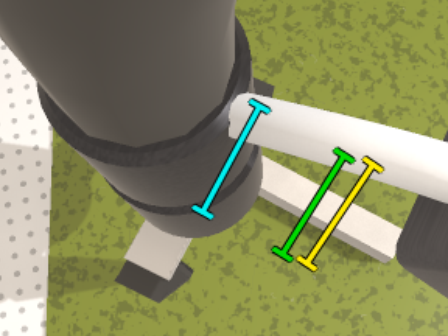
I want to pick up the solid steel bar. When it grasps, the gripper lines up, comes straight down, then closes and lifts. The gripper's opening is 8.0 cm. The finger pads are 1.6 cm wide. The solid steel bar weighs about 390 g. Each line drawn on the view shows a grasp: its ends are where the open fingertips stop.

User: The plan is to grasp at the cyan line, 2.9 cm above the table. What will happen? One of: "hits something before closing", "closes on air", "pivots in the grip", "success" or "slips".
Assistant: closes on air
